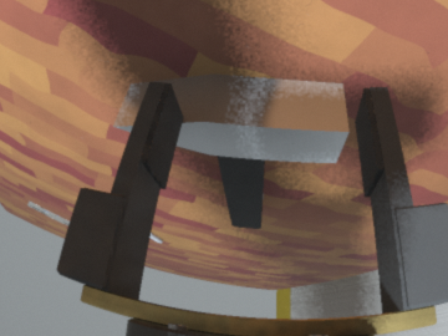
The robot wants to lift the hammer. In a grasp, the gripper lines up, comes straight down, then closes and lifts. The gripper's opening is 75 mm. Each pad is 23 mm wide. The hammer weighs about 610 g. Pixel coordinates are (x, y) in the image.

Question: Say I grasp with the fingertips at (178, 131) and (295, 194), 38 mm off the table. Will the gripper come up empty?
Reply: Yes.
